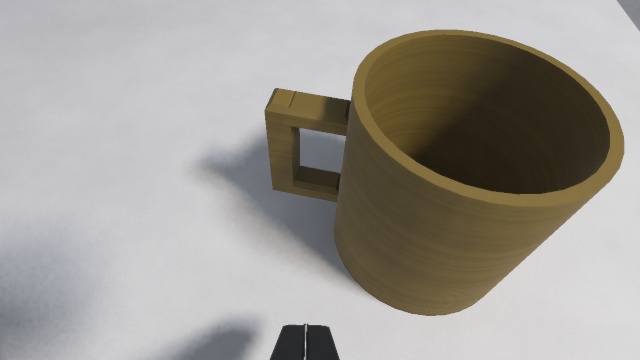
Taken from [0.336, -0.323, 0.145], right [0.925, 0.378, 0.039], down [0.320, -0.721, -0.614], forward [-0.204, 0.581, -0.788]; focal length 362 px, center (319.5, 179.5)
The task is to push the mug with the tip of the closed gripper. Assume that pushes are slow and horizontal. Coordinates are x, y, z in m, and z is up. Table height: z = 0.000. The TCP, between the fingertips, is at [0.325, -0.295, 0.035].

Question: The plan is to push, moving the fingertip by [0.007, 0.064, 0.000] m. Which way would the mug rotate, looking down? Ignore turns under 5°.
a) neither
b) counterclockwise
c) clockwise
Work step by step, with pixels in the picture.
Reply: The push goes from [305, 330] to [388, 179].
In the picture, it goes mostly up.
The center of mass is at [421, 187]. Projected to the push's height, it's at [422, 183].
The push's line passes left of the center of mass.
Pushing up, left of the center of mass, turns it clockwise.
Answer: c

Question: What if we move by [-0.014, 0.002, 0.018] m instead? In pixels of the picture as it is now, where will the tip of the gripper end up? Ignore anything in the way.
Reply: [260, 282]

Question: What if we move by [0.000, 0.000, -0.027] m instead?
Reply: [305, 353]

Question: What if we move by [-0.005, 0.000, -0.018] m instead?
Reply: [291, 340]

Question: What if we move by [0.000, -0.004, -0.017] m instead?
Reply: [299, 359]

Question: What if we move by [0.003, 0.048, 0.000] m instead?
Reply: [366, 207]

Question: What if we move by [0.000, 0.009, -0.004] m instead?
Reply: [318, 306]
